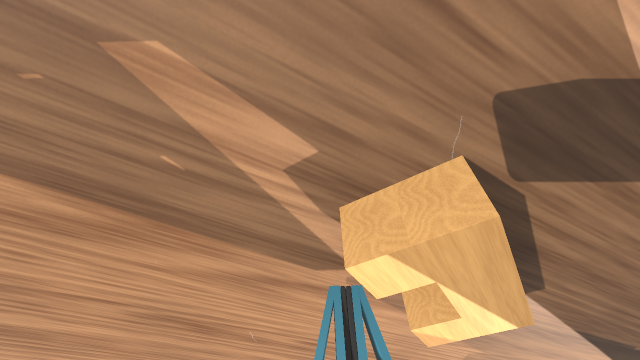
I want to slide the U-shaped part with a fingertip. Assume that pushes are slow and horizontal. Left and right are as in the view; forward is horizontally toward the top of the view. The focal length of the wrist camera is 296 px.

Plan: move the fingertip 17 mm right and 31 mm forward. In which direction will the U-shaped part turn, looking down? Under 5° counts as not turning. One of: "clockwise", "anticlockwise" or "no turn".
clockwise
